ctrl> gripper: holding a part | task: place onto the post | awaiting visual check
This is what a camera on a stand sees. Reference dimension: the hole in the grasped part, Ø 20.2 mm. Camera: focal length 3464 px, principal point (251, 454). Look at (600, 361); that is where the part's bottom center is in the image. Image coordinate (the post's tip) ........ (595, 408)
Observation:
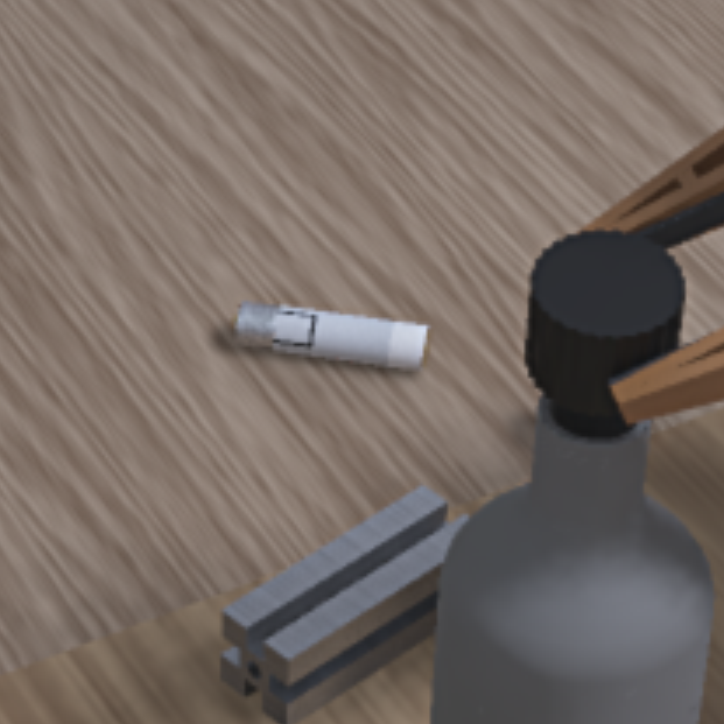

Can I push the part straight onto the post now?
Not yet. Swing the part's top 6.8° away from the viewer, pivoting on its bottom. Then guide it straight on.
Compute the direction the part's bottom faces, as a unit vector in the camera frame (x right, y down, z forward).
[0.00, 0.68, 0.74]
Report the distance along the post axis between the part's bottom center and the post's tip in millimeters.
11 mm
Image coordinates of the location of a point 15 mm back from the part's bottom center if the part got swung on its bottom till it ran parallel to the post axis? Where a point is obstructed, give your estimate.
(607, 291)
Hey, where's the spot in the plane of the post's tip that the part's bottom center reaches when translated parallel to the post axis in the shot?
(595, 409)
